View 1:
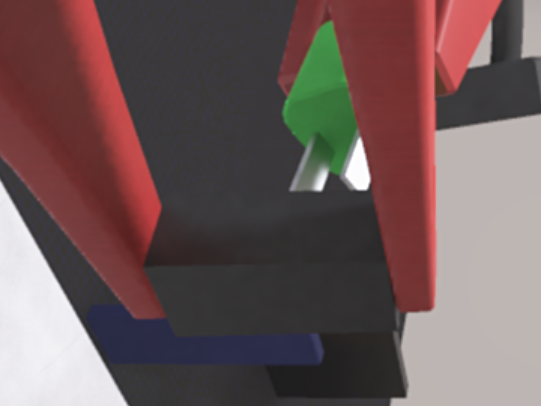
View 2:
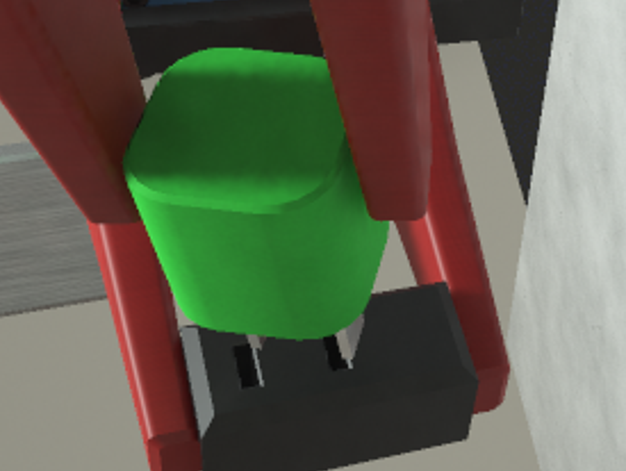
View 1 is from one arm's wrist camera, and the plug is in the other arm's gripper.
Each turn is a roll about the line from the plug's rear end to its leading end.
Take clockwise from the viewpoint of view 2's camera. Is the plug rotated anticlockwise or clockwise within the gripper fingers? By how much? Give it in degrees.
clockwise, 9 degrees
